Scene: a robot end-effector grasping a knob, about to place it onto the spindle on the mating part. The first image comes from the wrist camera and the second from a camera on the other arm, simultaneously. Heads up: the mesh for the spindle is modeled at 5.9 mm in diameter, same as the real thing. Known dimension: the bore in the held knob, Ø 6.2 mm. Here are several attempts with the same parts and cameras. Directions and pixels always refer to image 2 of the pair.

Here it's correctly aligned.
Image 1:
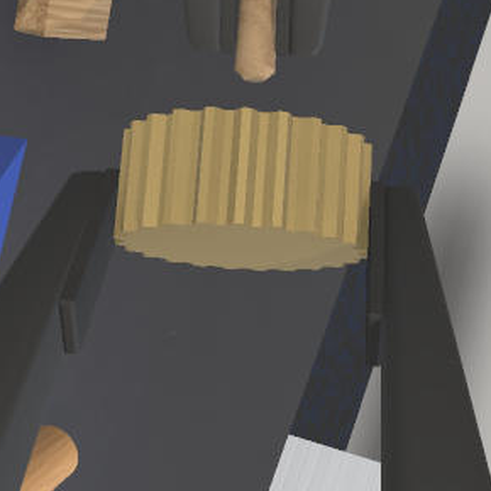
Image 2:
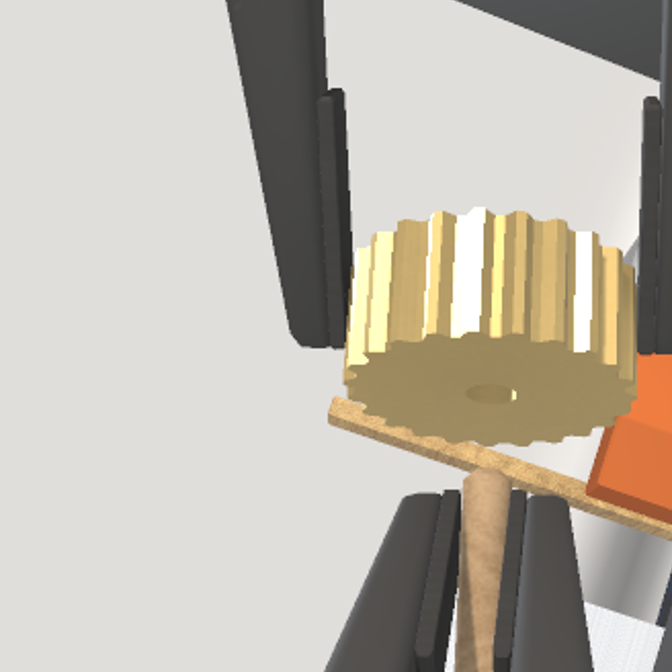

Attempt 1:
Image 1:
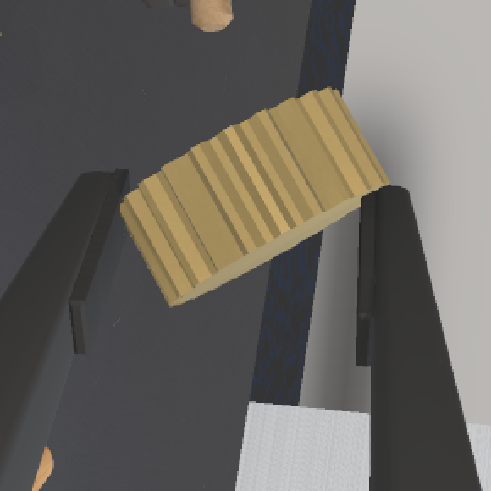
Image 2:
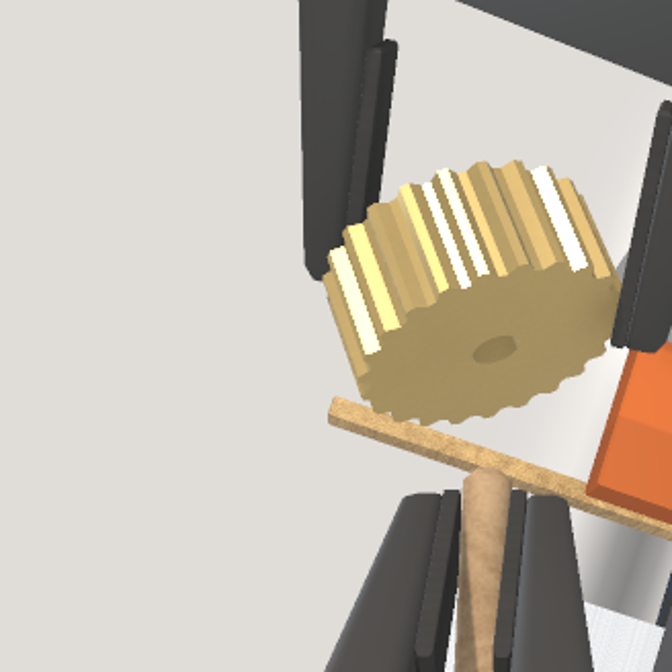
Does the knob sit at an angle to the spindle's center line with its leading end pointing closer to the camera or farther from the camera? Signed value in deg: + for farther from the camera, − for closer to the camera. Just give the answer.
-5.9

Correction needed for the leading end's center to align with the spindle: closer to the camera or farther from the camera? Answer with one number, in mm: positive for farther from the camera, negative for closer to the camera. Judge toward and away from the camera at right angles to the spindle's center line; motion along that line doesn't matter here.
-3.3
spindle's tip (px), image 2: (488, 472)

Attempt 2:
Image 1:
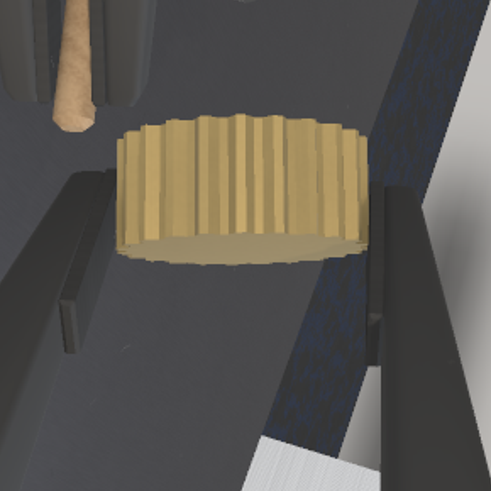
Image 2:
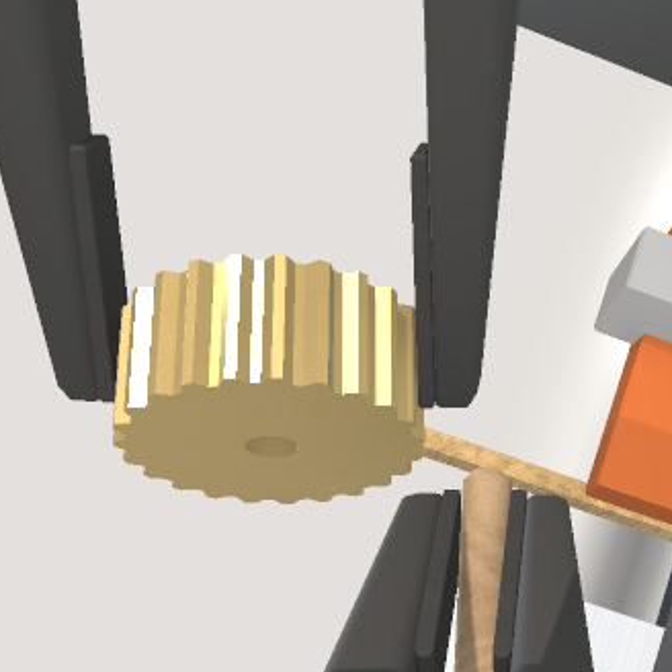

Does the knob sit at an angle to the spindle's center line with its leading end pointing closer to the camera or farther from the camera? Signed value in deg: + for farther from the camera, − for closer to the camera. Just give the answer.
-4.0
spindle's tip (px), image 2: (488, 472)

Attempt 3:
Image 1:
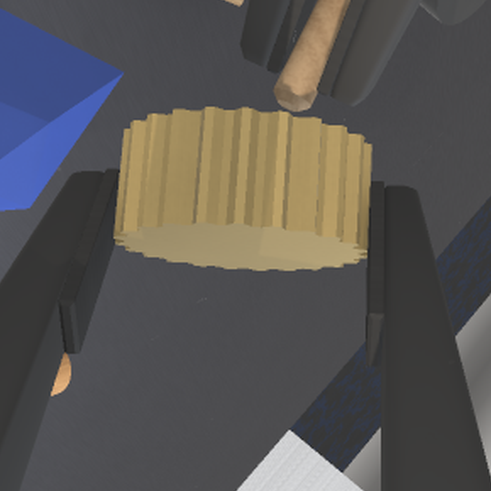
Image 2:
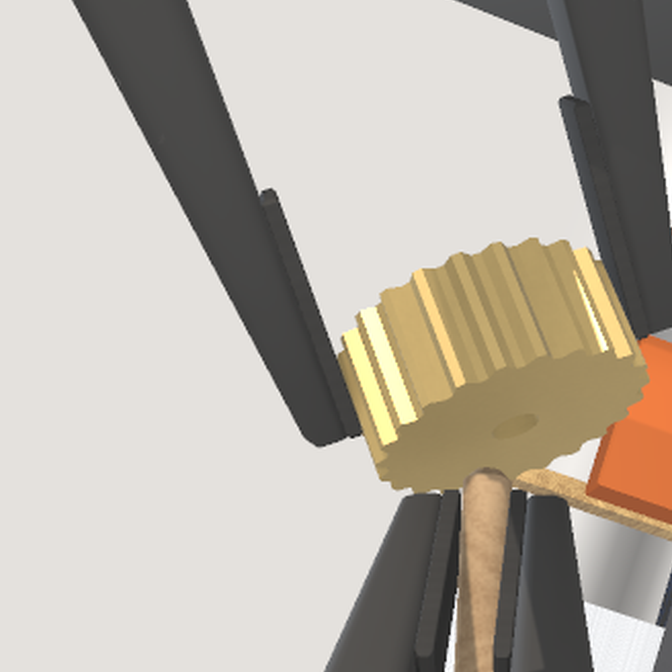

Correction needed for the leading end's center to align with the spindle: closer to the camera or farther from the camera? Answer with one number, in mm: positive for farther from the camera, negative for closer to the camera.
-2.3
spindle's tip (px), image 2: (488, 472)
